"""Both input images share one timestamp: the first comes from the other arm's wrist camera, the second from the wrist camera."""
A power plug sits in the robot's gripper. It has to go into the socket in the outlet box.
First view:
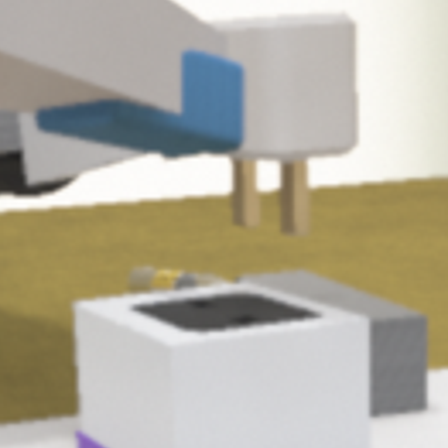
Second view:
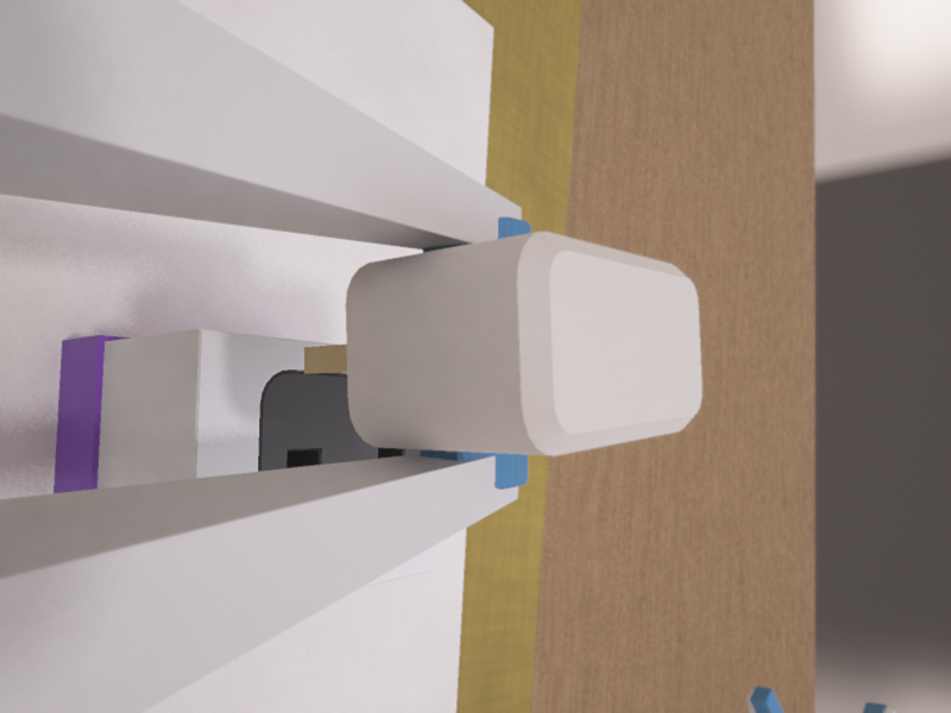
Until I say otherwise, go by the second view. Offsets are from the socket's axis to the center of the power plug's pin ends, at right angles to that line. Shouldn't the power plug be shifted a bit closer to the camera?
No
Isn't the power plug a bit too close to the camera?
Yes
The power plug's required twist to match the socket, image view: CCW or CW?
CW
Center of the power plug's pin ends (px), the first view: (270, 230)
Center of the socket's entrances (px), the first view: (222, 311)
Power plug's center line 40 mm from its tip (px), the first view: (264, 55)
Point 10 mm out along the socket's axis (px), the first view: (220, 267)
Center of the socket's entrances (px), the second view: (350, 461)
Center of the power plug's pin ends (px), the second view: (369, 360)
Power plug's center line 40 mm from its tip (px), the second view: (579, 348)
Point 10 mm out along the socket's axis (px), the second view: (388, 463)
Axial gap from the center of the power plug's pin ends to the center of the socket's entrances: 15.5 mm
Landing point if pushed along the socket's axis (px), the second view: (310, 364)
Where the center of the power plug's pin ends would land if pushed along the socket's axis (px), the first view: (271, 295)
